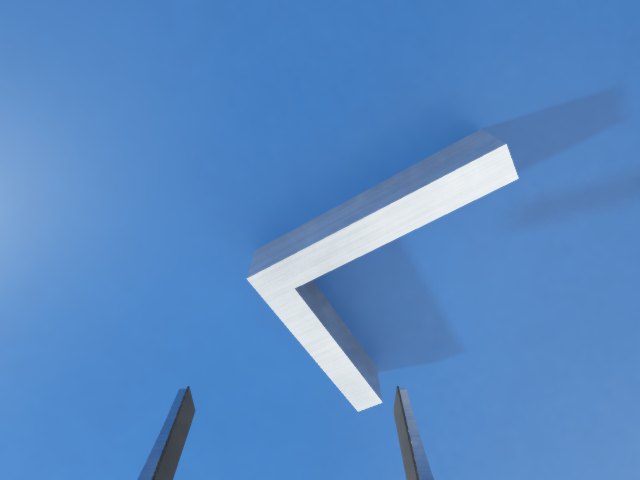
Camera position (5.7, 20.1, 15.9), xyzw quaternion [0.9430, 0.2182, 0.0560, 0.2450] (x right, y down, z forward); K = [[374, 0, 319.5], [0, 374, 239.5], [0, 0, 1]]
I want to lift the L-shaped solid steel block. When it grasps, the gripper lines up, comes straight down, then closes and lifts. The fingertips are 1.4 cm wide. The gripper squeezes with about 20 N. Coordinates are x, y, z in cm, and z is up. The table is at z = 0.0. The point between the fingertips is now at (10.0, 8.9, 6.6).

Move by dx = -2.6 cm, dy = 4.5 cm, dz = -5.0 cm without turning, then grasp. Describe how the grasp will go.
A finger hits the L-shaped solid steel block on the way in.

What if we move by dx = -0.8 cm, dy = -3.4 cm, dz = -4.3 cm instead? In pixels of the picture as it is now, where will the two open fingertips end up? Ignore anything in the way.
(183, 362) and (332, 362)

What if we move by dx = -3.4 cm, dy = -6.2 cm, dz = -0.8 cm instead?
(84, 443) and (253, 443)

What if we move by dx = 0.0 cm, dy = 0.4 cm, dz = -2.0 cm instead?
(210, 350) and (392, 350)
